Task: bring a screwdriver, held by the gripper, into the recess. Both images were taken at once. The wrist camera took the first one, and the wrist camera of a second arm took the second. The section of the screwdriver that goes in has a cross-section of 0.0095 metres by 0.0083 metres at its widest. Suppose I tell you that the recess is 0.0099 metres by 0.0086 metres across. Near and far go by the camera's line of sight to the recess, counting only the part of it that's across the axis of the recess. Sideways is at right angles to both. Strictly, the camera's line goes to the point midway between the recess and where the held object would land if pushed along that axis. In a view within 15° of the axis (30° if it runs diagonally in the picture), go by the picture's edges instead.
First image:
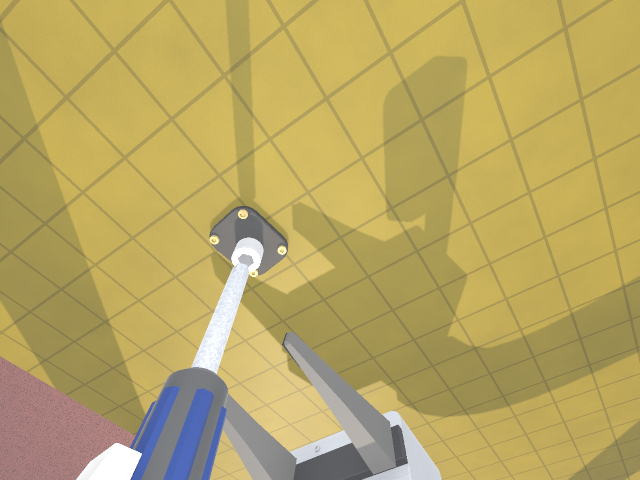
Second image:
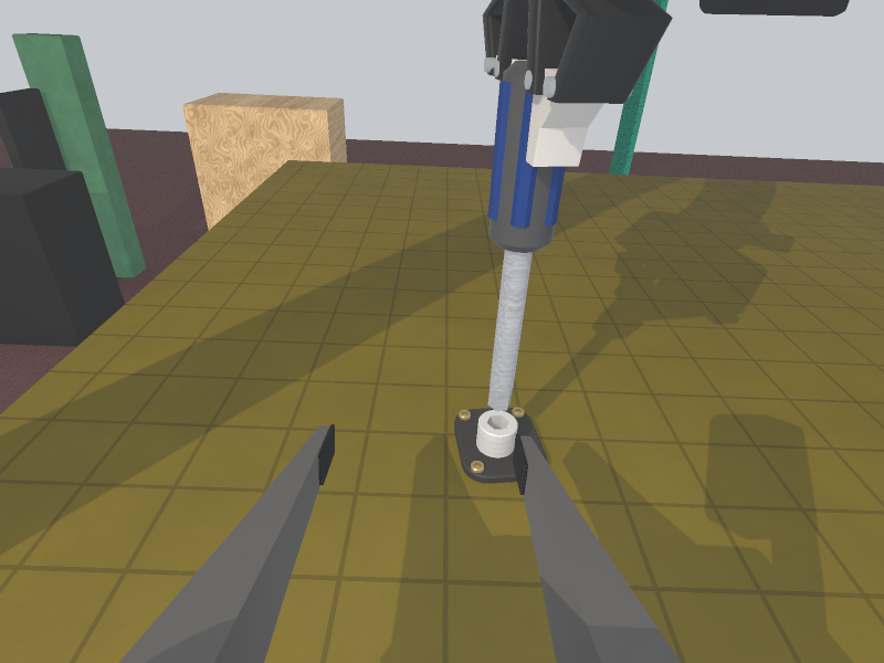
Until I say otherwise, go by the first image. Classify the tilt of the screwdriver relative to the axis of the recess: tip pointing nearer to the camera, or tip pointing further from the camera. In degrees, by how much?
0°
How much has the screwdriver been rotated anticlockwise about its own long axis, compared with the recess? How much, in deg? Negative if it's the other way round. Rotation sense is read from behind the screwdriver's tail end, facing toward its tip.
2
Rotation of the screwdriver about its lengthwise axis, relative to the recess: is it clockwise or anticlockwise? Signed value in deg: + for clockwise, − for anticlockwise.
-2
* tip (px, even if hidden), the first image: (241, 269)
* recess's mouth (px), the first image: (245, 260)
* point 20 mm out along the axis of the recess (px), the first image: (238, 280)
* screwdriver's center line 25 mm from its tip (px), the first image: (230, 298)
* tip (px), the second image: (498, 405)
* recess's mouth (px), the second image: (498, 422)
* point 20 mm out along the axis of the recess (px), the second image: (503, 384)
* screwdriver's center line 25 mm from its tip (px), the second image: (505, 355)
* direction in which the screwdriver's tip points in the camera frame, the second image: [-0.04, 0.85, 0.52]
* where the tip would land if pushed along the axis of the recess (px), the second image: (496, 421)
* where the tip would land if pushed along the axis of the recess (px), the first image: (244, 260)
